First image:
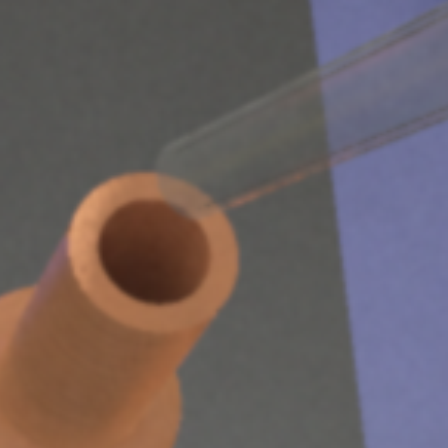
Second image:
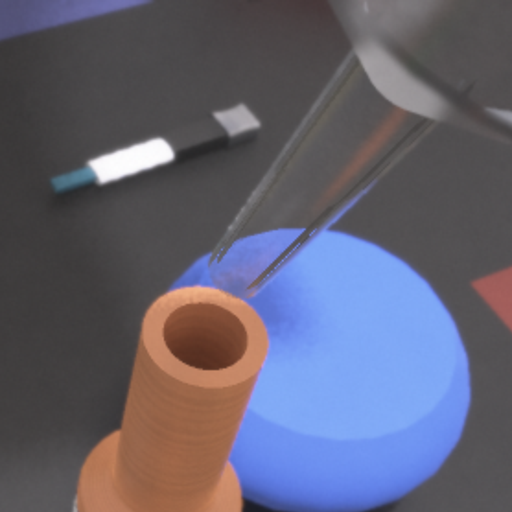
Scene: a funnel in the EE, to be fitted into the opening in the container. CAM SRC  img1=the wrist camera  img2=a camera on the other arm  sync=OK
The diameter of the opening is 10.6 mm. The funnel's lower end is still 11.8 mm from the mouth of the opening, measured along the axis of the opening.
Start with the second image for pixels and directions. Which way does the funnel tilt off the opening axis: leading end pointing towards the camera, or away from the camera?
Away

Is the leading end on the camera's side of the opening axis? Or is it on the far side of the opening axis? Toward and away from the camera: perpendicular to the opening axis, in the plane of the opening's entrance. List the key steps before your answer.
The second image: leading end at (238, 268), opening at (205, 335)
The first image: leading end at (189, 179), opening at (154, 251)
Let g be the gap along the axis, d the offset away from the second image's camera, and s the offset to the right in the second image
s ≈ 1.5 mm
In the second image it looks 8.3 mm out along the axis: 0.64 g + 0.77 d - 0.01 s = 8.3
In the first image it looks -0.8 mm across the axis (right is positive): -0.99 d + 0.17 s = -0.8
Solving: g = 11.7 mm, d = 1.1 mm
=> Far side

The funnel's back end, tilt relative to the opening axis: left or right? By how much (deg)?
Right, 10°

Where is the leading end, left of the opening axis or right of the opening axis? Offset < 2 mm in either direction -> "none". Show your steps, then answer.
Leading end at (238, 268), opening at (205, 335)
Gap along the axis ≈ 11.8 mm
Pushed straight in, it lands at (219, 332)
Its miss has a component of 12.5 px right
Scale that way ≈ 8.14 px/mm
Offset = 12.5 / 8.14 = 1.5 mm
=> none
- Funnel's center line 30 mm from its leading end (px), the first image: (414, 76)
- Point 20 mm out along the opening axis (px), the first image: (212, 159)
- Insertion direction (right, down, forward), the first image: [-0.37, 0.43, 0.82]
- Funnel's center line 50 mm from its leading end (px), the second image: (439, 34)
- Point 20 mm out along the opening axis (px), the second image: (238, 221)
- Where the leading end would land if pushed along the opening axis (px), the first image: (156, 232)
